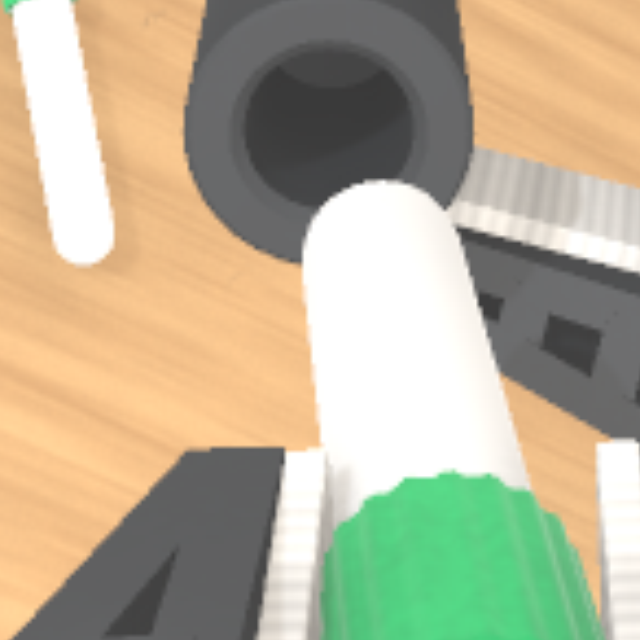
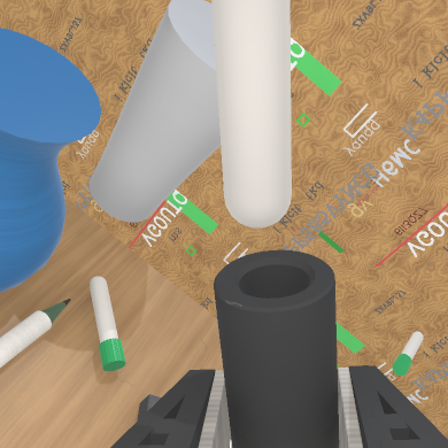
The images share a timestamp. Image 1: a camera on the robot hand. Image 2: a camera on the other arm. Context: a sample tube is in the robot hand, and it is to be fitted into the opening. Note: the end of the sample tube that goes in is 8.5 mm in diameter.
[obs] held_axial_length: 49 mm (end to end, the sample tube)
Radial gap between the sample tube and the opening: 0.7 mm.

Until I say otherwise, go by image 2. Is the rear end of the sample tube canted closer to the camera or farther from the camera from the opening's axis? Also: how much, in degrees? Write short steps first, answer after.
If it were straight, the sample tube would be seen about 66° from end-on
It's seen about 62° from end-on
Its rear end leans 66 - 62 = 4° closer to the camera, so its tip points farther from the camera
Answer: Closer, 4°
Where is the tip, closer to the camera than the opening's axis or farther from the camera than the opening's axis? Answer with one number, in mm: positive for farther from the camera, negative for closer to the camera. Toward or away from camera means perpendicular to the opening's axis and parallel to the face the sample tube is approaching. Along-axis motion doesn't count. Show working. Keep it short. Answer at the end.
Image 2: tip at (258, 223), opening at (274, 276)
Image 1: tip at (376, 232), opening at (328, 135)
Let g be the gap along the axis, d the offset away from image 2's camera, and s the offset to the right in image 2
s ≈ -1.5 mm
In image 2 it looks 6.8 mm out along the axis: 0.87 g + 0.49 d = 6.8
In image 1 it looks 2.7 mm across the axis (right is positive): -0.99 d + 0.13 s = 2.7
Solving: g = 9.5 mm, d = -2.9 mm
Answer: -2.9
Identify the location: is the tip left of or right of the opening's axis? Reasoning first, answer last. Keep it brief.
Tip at (258, 223), opening at (274, 276)
Gap along the axis ≈ 9.5 mm
Pushed straight in, it lands at (264, 288)
Its miss has a component of 10.9 px left
Scale that way ≈ 7.32 px/mm
Offset = 10.9 / 7.32 = 1.5 mm
Answer: Left
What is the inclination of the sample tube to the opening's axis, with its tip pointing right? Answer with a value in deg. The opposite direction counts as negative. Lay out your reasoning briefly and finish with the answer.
Tip at (258, 223)
20 mm back along its center line: (253, 67)
If it were straight, that would be at (246, 65)
The difference has a component of 6.9 px right
At about 8.76 px/mm, that's 6.9 / 8.76 = 0.8 mm
Its rear end leans asin(0.8 / 20) = 2° that way, so its tip points left
Answer: -2
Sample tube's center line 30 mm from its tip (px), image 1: (429, 502)
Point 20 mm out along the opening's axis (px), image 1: (324, 281)
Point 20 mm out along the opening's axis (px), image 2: (264, 137)
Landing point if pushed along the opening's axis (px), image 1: (374, 166)
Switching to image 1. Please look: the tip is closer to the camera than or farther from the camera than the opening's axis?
Farther
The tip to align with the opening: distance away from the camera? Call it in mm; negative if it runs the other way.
-1.9
